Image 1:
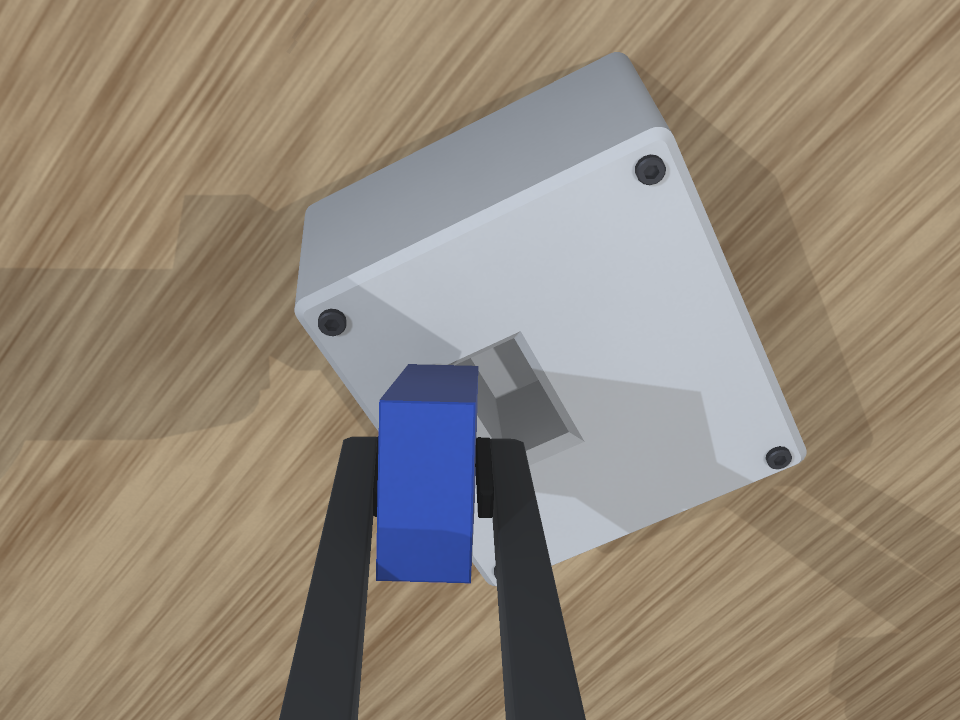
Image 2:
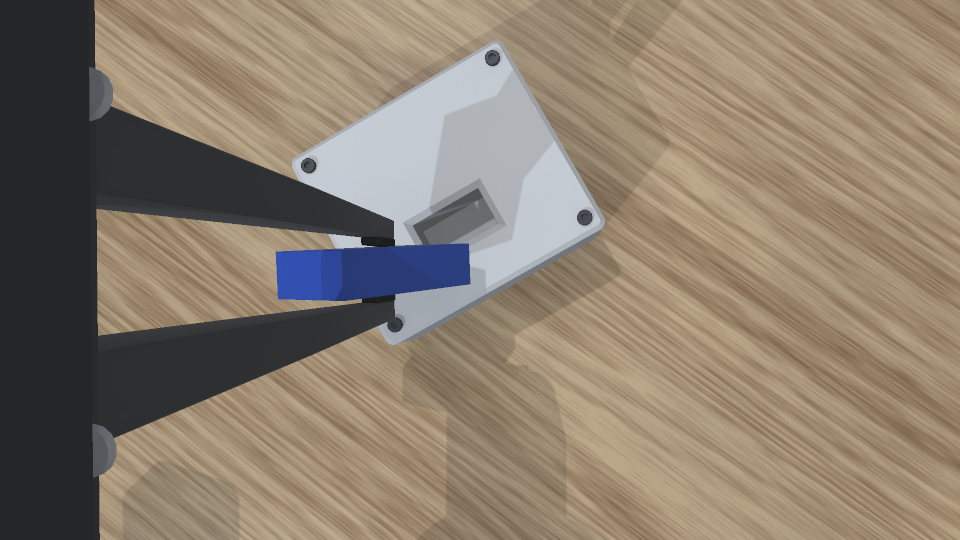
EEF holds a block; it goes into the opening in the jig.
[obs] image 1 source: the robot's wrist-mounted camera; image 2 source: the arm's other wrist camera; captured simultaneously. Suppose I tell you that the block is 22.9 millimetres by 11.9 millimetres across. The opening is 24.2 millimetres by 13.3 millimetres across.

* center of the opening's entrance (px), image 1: x=510, y=407
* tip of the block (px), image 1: x=441, y=431
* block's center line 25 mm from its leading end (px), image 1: x=435, y=456
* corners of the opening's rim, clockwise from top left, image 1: x=447, y=375, x=515, y=344, x=570, y=438, x=506, y=466
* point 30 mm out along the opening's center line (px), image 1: x=530, y=519
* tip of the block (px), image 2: x=439, y=264
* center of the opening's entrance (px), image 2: x=454, y=224
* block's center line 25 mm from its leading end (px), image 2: x=382, y=269
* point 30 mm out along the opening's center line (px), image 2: x=440, y=211
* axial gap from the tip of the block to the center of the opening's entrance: 10.9 mm
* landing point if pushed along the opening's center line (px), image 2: x=444, y=266
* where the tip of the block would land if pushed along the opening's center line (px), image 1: x=438, y=394
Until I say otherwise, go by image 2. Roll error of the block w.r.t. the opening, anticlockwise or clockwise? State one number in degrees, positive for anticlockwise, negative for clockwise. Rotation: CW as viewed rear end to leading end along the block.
-29.1
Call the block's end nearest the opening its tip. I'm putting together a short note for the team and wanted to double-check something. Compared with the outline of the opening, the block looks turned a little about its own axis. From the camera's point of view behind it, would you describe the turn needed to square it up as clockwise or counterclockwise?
Counterclockwise
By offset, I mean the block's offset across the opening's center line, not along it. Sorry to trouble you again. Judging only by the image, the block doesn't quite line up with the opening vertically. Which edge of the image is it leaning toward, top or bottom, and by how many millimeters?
Bottom, 13.2 mm
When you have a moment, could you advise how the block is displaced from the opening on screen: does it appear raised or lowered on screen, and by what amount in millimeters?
Lowered, 13.2 mm
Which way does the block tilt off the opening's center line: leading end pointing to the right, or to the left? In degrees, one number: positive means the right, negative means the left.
+29.0
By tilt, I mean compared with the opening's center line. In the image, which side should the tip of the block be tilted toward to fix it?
Left
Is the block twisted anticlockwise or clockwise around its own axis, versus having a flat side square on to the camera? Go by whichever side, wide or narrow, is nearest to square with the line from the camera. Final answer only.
clockwise
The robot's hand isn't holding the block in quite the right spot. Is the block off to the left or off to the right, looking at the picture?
It's off to the left.
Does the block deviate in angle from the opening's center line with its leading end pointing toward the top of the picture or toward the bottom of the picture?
up
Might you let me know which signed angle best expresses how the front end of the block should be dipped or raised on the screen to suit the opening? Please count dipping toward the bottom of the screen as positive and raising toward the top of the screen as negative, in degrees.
+5.7°
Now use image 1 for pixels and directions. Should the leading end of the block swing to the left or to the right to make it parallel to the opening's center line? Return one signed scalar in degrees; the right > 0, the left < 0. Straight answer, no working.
-1.5
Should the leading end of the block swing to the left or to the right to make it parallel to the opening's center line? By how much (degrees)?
left, 1.5°
